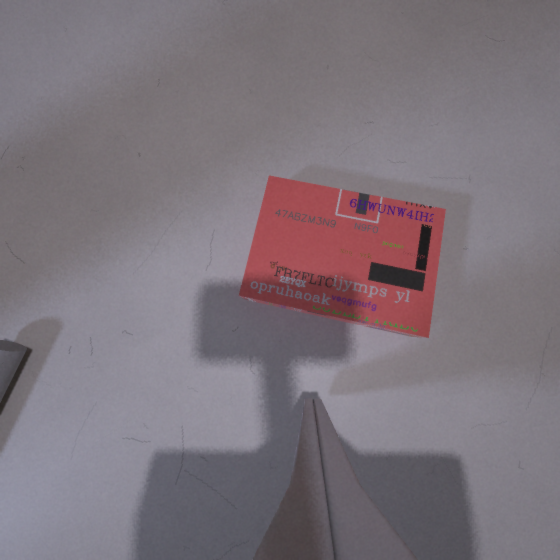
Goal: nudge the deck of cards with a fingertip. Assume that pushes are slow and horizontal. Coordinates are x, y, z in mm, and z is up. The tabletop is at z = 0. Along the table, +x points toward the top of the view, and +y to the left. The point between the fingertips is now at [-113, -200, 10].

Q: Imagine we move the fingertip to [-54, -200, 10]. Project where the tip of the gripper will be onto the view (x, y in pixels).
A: [309, 271]

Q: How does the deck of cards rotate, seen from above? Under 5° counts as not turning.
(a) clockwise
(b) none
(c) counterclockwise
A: a
